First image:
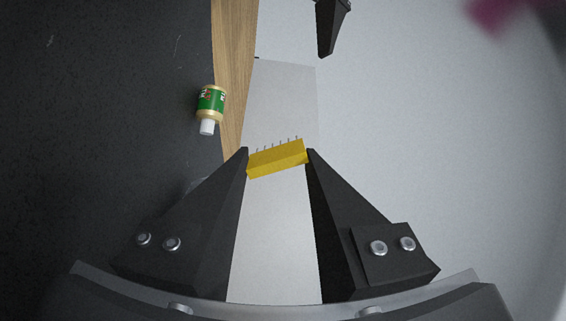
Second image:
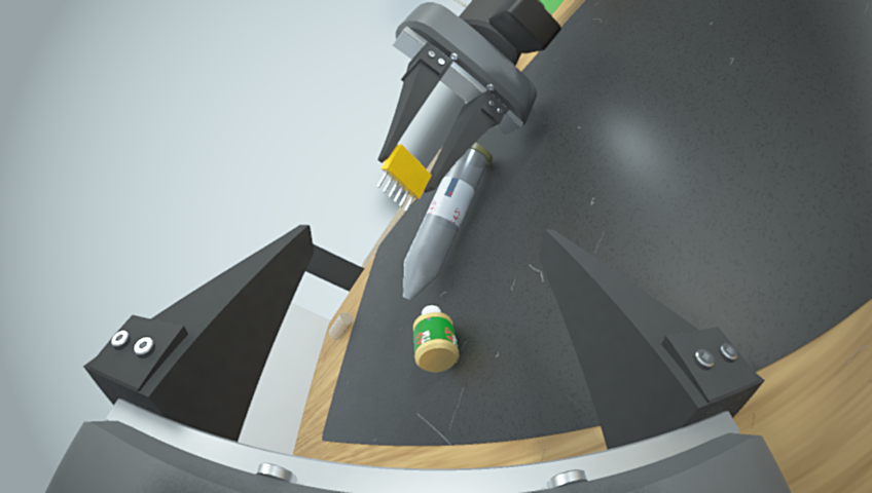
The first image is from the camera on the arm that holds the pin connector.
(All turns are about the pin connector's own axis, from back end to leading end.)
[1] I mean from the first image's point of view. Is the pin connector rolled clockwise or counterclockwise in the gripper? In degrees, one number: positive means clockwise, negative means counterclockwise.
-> -21
